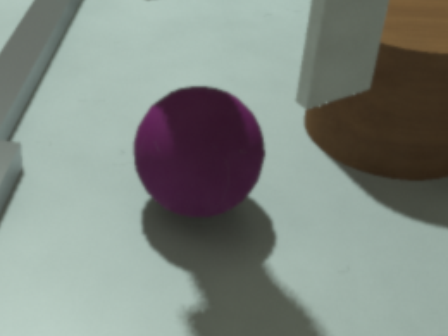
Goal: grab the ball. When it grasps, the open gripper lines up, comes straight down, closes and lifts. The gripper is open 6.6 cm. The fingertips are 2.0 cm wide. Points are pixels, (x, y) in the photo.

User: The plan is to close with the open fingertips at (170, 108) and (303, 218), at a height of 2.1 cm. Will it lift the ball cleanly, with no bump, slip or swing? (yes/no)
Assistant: yes
